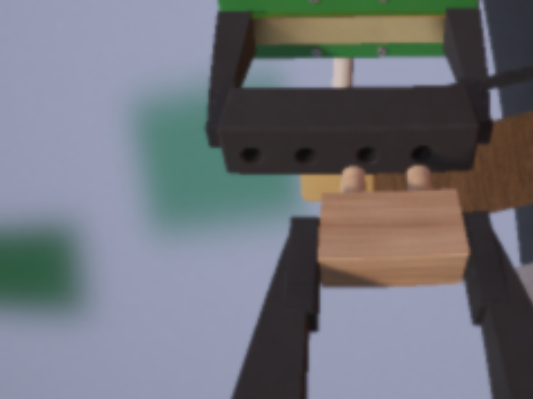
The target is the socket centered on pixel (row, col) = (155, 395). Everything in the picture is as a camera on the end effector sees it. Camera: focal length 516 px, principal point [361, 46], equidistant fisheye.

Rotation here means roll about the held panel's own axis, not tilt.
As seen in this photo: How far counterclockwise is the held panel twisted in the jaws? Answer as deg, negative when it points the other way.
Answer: 0
